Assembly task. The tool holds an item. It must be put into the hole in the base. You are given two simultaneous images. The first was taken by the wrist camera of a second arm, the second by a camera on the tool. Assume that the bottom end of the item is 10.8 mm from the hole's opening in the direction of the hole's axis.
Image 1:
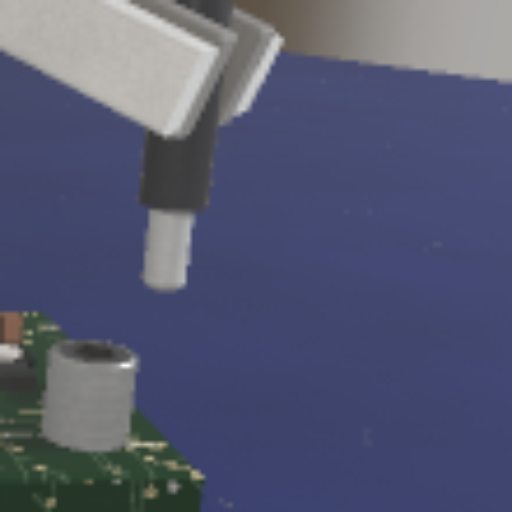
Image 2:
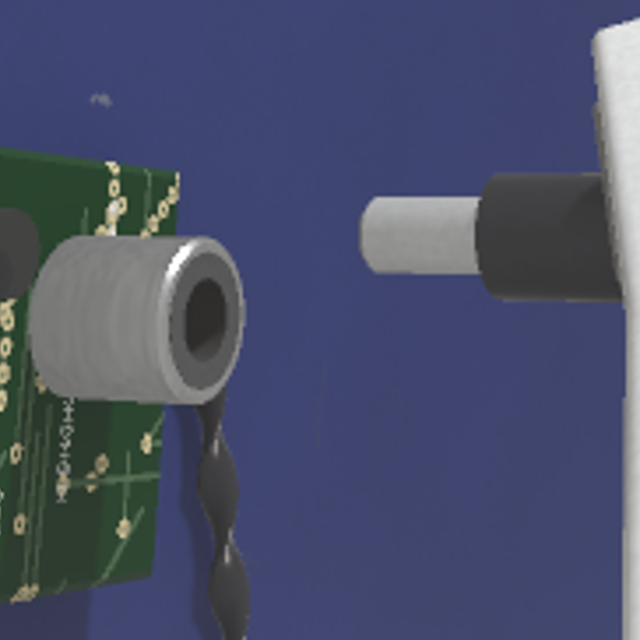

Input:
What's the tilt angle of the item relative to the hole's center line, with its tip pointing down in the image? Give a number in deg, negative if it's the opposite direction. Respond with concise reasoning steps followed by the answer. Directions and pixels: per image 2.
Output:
Tip at (369, 234)
10 mm back along its center line: (488, 235)
If it were straight, that would be at (488, 235)
The difference has a component of 0.0 px up in the image
At about 14.16 px/mm, that's 0.0 / 14.16 = 0.0 mm
Its tail end leans asin(0.0 / 10) = 0° that way
Final answer: 0
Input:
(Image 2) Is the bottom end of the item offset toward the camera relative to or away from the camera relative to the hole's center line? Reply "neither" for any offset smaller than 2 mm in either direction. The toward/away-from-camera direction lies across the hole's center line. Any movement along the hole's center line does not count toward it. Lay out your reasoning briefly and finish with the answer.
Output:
Image 2: tip at (369, 234), hole at (205, 320)
Image 1: tip at (162, 287), hole at (93, 352)
Let g be the gap along the axis, d the offset away from image 2's camera, and s the offset downward in image 2
s ≈ -6.4 mm
In image 2 it looks 12.1 mm out along the axis: 0.84 g + 0.54 d + 0.01 s = 12.1
In image 1 it looks 9.4 mm out along the axis: 0.95 g - 0.28 d - 0.11 s = 9.4
Solving: g = 10.8 mm, d = 5.7 mm
Final answer: away
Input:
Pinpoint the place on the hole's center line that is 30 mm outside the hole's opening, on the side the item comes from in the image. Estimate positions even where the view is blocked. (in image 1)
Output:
(116, 132)
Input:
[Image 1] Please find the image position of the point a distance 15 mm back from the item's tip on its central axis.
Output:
(176, 174)
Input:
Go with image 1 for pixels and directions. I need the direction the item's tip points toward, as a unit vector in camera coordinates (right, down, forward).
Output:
[-0.06, 0.96, 0.27]
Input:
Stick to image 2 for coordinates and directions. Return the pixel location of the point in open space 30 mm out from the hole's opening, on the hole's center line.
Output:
(573, 333)
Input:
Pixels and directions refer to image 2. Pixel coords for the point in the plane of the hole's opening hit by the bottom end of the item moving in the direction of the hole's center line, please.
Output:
(249, 233)
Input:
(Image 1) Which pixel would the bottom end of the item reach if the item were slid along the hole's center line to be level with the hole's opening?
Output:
(153, 365)
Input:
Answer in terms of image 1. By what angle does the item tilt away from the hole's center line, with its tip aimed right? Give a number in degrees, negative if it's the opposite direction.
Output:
0
